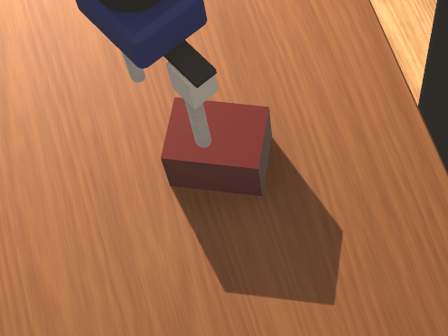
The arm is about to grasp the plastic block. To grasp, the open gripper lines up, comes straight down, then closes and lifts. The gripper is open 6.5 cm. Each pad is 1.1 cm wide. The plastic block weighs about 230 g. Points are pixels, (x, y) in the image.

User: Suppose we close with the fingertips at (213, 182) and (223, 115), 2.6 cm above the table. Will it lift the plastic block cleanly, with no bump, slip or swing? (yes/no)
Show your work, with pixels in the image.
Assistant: Way in: clear.
The fingers overlap it by 2.6 cm from their tips.
Width at the pads: 5.8 cm
Once gripped, the pads press on it head-on.
Weight: about 230 g
Center of mass: (218, 147), 0.1 cm horizontally from the middle of where it's gripped
The pads can hold that.
Answer: yes
